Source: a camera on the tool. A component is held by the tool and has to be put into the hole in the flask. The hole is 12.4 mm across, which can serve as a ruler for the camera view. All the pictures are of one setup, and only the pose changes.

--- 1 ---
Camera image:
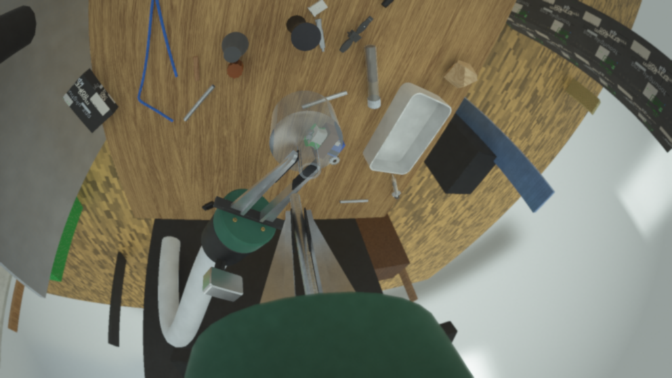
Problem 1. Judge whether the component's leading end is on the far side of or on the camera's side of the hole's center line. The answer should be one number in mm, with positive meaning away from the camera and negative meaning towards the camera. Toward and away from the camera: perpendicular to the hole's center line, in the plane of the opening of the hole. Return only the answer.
+4.0
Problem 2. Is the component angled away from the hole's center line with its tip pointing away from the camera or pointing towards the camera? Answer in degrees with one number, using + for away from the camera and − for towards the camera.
-3
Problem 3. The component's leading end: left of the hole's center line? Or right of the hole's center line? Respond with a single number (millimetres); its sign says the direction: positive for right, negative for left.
-12.8
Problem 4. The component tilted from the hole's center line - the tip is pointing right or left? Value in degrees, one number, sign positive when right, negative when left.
-4
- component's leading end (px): (294, 196)
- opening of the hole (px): (310, 171)
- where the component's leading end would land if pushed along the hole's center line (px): (293, 176)

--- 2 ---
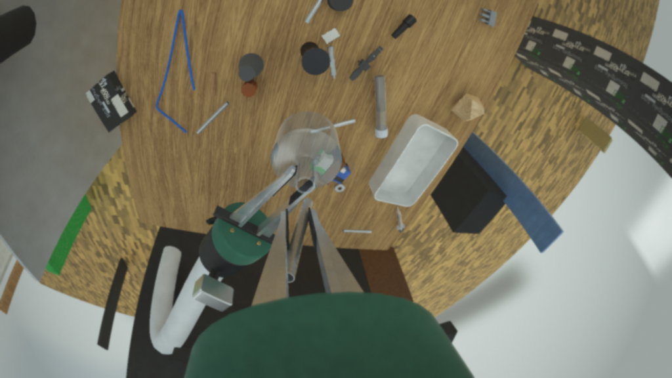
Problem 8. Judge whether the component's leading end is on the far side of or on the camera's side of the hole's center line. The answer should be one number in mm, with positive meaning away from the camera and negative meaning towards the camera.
+0.8
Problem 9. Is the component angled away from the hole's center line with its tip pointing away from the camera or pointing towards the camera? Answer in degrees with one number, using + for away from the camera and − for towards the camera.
+10
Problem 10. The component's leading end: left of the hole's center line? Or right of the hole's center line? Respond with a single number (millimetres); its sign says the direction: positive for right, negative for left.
+2.3
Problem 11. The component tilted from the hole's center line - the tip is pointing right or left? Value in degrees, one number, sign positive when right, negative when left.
+8
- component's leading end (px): (307, 202)
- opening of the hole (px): (305, 185)
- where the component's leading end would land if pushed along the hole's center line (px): (308, 186)

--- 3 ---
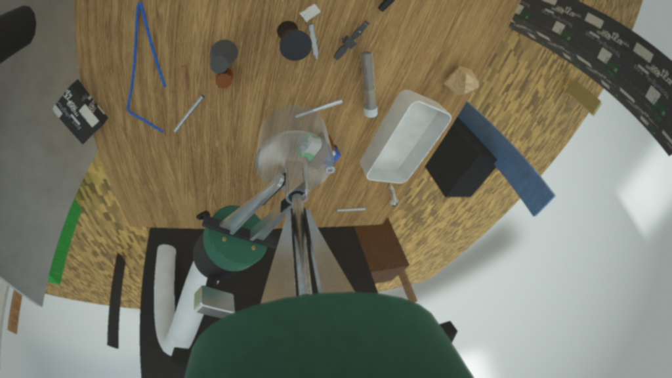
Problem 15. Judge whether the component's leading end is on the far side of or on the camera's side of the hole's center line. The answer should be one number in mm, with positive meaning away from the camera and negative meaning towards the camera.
0.0
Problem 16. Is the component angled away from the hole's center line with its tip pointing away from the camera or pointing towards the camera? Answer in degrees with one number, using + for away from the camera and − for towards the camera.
0
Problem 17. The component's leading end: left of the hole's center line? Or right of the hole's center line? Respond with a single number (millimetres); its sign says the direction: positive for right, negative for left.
0.0
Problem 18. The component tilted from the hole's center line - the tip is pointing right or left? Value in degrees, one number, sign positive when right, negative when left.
0
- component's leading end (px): (297, 197)
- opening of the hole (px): (297, 197)
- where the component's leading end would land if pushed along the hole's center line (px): (297, 197)

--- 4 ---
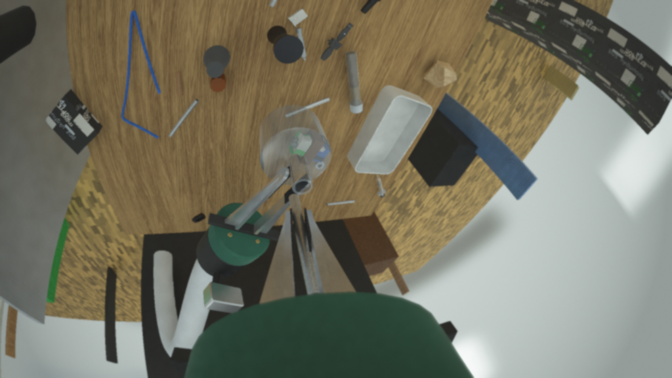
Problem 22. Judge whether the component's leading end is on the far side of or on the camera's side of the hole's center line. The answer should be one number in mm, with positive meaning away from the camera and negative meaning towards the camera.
-9.4
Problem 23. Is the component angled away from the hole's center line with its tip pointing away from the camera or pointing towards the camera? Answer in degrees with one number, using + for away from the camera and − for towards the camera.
0
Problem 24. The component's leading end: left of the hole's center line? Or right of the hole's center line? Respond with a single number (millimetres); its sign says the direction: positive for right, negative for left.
-7.9
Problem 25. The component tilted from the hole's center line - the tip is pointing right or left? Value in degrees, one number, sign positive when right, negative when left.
0
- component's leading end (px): (293, 197)
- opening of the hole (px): (302, 186)
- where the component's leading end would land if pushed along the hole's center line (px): (290, 180)

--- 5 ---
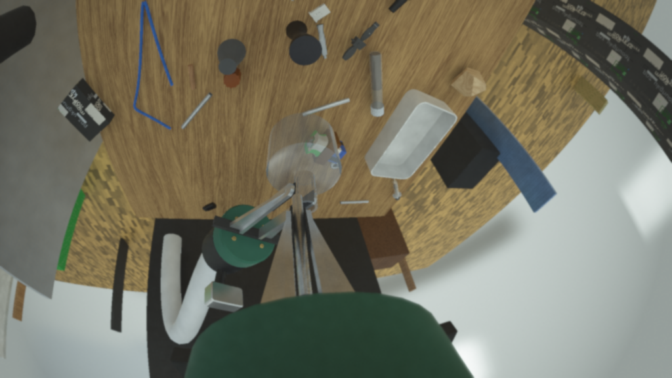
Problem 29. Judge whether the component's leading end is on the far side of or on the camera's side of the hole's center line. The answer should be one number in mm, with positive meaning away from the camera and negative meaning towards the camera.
-13.1
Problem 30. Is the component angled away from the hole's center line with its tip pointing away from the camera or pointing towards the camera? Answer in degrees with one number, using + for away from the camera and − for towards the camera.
+4
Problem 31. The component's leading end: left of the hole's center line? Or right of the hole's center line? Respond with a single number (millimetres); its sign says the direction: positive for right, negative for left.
-6.5
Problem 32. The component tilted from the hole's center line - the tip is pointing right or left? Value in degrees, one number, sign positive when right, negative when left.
-1
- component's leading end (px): (297, 197)
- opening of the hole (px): (306, 207)
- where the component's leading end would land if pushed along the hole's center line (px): (297, 196)

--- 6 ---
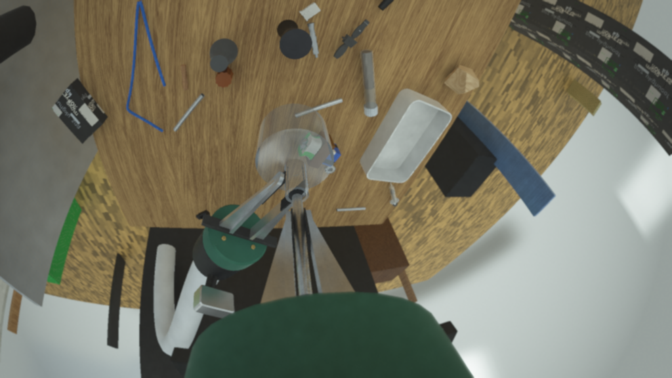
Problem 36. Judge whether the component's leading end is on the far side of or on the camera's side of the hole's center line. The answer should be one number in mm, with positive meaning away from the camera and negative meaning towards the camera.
+1.6
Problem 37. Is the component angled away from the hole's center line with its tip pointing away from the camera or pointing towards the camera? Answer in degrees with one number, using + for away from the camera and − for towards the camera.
0
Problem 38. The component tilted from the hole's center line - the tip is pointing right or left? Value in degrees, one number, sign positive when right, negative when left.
0
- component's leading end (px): (297, 197)
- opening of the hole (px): (297, 195)
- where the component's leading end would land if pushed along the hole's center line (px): (297, 197)

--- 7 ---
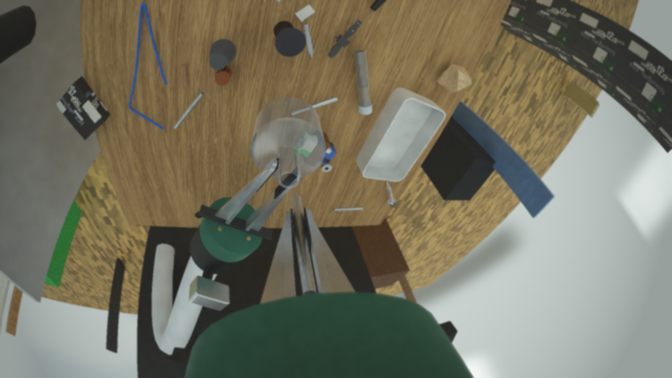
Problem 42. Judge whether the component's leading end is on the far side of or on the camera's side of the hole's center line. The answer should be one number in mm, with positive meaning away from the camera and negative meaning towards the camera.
+5.9
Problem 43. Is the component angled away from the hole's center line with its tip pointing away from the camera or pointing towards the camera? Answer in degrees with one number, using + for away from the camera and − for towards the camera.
+2
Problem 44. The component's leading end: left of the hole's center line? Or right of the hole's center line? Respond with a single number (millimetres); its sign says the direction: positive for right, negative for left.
+4.1
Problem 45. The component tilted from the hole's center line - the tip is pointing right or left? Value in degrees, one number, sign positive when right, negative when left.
-2
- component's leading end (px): (295, 198)
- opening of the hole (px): (288, 179)
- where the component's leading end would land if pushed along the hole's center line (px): (294, 185)

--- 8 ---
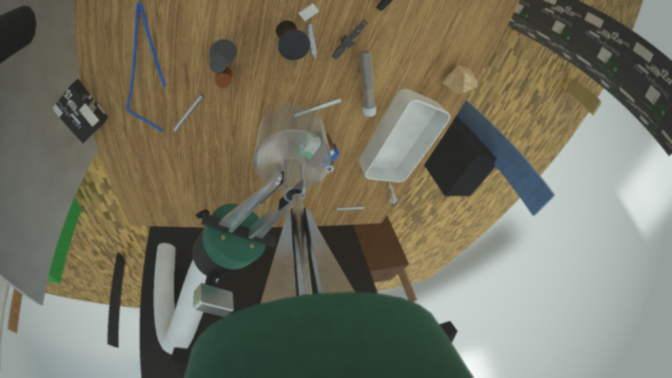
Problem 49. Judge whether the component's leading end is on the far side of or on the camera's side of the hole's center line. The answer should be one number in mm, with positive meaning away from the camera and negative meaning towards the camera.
-0.6
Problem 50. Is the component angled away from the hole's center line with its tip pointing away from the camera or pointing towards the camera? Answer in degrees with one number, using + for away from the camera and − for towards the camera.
0
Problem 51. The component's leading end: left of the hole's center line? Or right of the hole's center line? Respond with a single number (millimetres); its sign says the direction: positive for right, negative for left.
+1.6
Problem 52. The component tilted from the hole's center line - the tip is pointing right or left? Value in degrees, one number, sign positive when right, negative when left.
0
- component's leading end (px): (297, 197)
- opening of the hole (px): (294, 195)
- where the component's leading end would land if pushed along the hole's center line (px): (296, 194)
